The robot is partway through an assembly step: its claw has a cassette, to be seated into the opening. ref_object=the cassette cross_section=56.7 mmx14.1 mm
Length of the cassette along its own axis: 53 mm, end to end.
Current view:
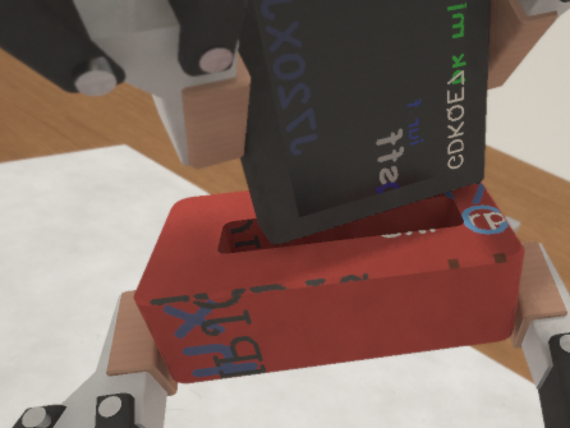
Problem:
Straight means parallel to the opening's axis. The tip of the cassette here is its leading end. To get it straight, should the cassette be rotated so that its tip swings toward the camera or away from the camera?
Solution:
Away from the camera
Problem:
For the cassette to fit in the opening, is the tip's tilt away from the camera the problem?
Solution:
No
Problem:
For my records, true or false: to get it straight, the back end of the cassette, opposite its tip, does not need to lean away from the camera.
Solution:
True
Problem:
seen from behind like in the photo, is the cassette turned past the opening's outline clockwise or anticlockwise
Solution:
anticlockwise
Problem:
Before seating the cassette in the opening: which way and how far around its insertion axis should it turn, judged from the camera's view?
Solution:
clockwise 19.5°
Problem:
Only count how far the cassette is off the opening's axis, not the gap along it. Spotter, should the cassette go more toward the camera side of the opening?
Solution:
Yes
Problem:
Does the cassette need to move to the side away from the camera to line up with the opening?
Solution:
No
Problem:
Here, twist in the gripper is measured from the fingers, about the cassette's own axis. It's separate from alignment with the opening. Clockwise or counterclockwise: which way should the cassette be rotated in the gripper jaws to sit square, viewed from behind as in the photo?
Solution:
Counterclockwise
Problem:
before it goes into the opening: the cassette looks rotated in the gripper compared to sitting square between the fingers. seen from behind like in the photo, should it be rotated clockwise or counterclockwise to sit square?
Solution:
counterclockwise
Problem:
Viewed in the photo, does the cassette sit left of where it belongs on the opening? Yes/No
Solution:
No
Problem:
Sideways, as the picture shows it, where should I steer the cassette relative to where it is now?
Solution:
Further left
